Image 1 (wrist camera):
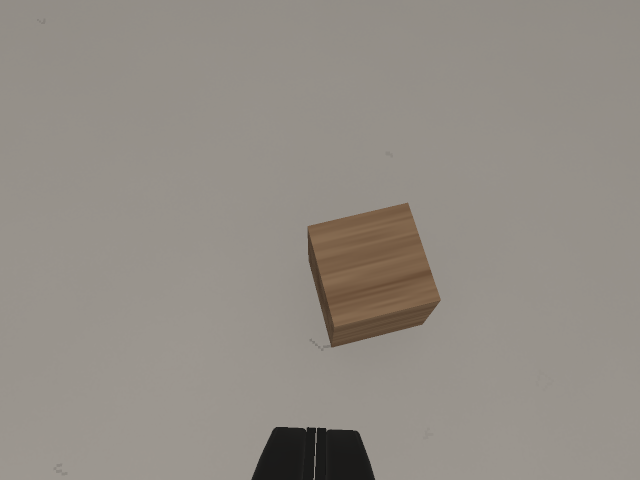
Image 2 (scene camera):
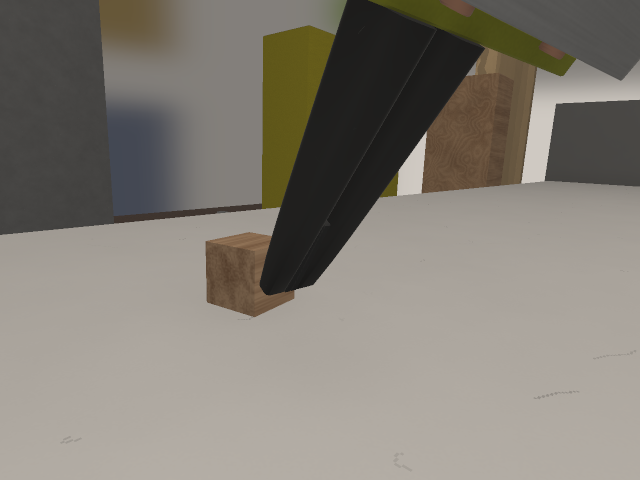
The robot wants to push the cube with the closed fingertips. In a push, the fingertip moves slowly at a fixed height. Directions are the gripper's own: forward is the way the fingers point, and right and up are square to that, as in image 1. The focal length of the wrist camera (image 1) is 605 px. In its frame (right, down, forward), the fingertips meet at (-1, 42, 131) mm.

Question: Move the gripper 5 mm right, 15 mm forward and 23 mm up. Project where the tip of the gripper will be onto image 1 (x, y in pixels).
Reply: (345, 312)

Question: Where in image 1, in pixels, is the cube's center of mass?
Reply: (368, 278)

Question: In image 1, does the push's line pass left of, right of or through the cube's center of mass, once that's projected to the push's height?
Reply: Left of it

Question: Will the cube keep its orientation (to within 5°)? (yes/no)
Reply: no

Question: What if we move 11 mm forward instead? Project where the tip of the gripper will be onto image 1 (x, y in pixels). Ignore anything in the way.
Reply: (317, 413)

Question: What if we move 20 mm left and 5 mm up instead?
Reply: (224, 412)

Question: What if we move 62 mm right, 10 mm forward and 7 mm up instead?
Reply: (589, 397)
